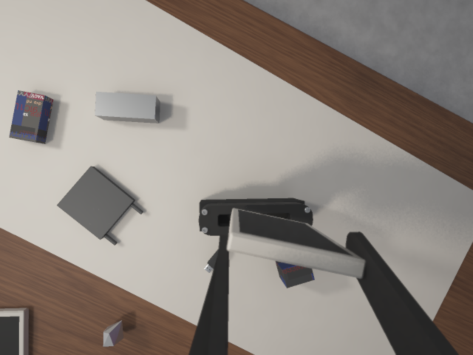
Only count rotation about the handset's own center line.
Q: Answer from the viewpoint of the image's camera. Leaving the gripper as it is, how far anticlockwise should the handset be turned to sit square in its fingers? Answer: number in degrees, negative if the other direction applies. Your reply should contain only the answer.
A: 13

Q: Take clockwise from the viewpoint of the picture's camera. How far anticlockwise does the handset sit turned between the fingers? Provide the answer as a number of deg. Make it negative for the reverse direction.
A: -13

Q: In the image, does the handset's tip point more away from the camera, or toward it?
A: Away
